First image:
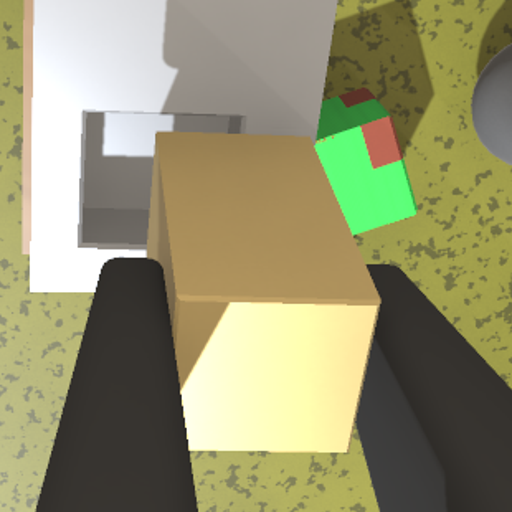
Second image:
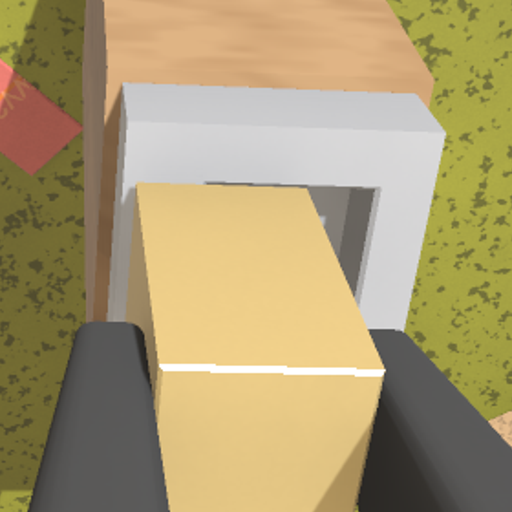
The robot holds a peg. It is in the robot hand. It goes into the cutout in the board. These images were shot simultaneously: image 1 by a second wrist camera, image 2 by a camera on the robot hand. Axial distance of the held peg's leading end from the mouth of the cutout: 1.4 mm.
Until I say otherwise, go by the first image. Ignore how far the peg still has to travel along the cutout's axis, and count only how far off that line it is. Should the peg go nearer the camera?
Yes
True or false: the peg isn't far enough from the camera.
False
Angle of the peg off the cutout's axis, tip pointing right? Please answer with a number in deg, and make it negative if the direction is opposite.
0.0
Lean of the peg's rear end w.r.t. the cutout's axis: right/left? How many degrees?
0.0°
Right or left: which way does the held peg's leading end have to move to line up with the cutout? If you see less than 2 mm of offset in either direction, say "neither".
Left
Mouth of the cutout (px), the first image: [159, 184]
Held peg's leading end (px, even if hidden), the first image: [225, 198]
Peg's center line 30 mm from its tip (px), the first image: [258, 339]
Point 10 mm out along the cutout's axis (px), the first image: [164, 223]
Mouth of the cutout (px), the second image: [281, 261]
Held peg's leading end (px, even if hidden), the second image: [212, 256]
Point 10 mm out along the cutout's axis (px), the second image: [296, 305]
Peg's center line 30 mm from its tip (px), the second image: [249, 413]
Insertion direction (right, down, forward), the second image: [-0.03, -0.43, 0.90]
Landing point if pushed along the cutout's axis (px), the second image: [211, 251]
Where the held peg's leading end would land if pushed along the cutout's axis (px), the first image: [223, 193]
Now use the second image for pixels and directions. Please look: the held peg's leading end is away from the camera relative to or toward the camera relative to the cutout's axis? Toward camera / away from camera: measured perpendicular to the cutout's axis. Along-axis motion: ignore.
Toward
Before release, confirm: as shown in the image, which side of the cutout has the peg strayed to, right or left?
Left
